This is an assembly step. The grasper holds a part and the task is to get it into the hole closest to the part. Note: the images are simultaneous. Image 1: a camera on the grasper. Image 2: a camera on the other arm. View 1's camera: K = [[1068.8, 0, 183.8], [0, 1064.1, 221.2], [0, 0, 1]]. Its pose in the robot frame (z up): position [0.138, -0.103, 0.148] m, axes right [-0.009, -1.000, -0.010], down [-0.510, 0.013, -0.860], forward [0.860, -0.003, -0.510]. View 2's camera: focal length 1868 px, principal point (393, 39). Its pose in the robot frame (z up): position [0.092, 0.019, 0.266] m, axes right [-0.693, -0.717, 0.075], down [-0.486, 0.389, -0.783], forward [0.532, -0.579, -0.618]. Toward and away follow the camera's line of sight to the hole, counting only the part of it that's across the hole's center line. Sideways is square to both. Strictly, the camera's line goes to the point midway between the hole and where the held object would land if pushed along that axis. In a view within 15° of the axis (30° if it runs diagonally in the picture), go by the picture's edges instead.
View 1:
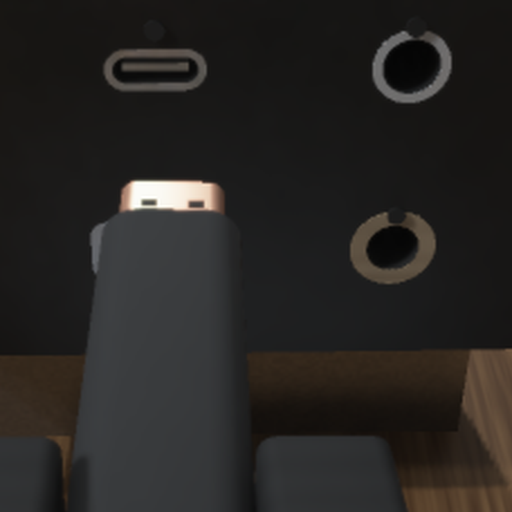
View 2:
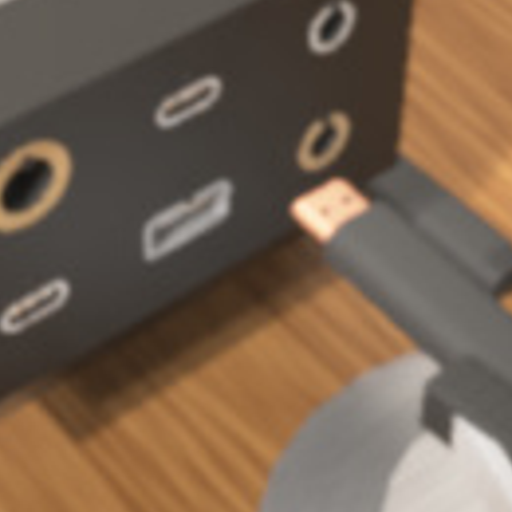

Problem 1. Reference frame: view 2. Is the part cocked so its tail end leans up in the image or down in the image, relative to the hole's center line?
down
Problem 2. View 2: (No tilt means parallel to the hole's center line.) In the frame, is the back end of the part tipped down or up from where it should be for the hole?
down
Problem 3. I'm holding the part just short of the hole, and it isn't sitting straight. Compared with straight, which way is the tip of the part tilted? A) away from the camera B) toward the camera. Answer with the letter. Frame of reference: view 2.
B
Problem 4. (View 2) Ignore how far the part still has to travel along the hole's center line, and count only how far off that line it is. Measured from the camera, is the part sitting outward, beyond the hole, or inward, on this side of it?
Outward
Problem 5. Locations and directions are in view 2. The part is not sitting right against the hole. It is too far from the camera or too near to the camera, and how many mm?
Too far from the camera, by 2 mm.
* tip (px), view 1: (173, 193)
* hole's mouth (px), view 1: (155, 70)
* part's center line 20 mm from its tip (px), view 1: (166, 358)
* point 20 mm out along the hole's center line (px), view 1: (152, 162)
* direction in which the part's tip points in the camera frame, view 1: [0.01, -0.57, 0.82]
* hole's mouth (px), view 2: (188, 101)
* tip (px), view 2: (317, 196)
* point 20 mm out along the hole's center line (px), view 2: (289, 182)
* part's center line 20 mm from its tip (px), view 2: (425, 294)
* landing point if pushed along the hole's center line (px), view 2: (198, 103)
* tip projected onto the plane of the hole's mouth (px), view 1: (173, 80)
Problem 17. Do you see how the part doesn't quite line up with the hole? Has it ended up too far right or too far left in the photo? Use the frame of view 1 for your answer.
It's ended up too far right.
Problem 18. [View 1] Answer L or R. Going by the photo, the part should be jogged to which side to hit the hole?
L
